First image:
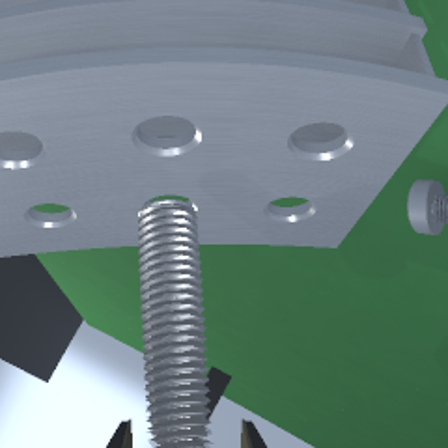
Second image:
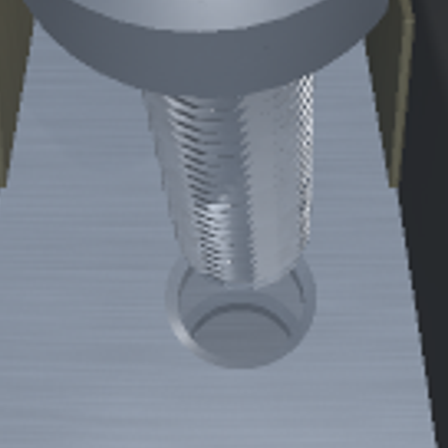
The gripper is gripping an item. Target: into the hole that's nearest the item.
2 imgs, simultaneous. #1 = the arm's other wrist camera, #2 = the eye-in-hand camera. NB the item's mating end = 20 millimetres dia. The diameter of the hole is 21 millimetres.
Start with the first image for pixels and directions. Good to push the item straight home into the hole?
Yes. It's lined up and straight, so slide it straight in.
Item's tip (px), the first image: [166, 212]
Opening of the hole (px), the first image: [166, 137]
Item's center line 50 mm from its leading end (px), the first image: [175, 356]
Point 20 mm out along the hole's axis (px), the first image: [167, 181]
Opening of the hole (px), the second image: [240, 296]
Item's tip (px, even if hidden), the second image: [242, 226]
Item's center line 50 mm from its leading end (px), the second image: [228, 83]
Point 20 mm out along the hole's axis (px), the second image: [240, 256]
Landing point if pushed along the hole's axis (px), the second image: [242, 295]
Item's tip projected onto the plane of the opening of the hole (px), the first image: [165, 137]
